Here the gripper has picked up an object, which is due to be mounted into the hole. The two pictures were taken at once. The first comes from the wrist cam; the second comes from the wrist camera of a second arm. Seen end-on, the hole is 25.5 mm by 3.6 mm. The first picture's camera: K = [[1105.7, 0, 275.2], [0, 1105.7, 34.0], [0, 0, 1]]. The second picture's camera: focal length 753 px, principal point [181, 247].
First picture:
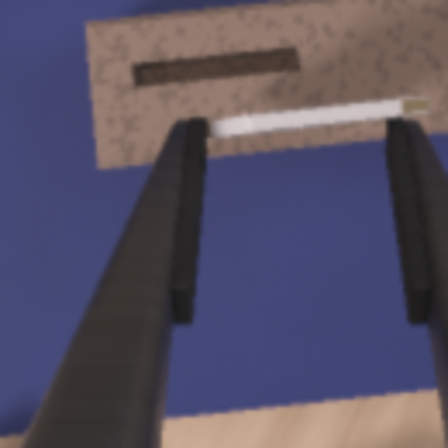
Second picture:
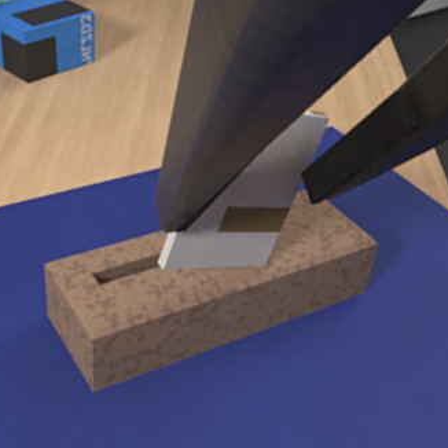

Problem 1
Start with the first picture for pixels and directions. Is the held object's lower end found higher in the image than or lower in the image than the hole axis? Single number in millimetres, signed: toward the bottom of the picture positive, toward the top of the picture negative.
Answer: +9.0

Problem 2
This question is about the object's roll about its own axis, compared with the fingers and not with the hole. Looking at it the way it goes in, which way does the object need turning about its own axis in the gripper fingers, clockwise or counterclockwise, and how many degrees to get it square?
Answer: 7° clockwise

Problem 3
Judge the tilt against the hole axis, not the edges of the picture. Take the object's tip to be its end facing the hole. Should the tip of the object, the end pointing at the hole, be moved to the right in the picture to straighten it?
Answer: Yes

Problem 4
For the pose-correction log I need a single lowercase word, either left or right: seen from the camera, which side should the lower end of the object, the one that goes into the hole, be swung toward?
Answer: right

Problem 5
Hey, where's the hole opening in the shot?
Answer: [215, 66]

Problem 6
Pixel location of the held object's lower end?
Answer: [266, 125]

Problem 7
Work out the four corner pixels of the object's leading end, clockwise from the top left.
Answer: [187, 126], [340, 110], [342, 123], [189, 141]

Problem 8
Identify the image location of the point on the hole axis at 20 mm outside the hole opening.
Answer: [207, 57]

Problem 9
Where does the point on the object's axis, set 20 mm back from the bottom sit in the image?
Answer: [309, 118]

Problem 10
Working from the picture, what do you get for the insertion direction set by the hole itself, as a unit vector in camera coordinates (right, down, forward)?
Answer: [0.00, 0.09, 1.00]

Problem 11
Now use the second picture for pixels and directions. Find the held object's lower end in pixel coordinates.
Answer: [213, 265]

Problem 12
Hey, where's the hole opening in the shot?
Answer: [155, 260]

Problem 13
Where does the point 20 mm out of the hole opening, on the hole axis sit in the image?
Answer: [159, 173]

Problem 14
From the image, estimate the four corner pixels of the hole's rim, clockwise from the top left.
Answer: [91, 272], [207, 238], [216, 248], [99, 284]

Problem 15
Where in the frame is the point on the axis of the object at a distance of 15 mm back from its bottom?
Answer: [241, 195]

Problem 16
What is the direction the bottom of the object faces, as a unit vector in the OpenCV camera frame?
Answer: [-0.31, 0.83, 0.46]

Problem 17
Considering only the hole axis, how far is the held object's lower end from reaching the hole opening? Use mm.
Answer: 3.7 mm

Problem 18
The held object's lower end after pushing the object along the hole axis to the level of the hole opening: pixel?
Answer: [211, 280]

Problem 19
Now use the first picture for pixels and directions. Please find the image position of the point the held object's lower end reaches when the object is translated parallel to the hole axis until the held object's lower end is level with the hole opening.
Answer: [266, 125]

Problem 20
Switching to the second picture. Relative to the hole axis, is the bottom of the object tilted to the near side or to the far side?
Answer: Near side
